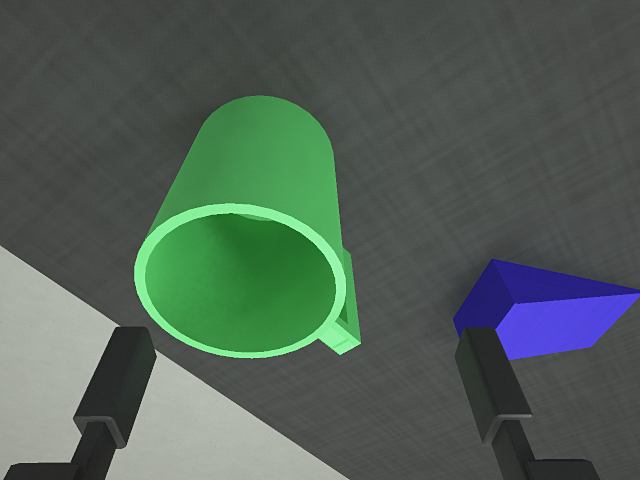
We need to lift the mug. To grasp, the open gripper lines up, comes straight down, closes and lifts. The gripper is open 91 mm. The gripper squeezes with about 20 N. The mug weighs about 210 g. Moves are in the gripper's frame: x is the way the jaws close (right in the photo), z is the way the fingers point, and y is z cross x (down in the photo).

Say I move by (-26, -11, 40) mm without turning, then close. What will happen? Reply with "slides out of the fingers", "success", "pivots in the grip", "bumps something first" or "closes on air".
success

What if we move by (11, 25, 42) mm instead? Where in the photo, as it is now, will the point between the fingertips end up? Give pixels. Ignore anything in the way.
(334, 302)

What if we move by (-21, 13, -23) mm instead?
(230, 440)

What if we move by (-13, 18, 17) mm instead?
(270, 337)

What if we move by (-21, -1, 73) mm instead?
(258, 206)
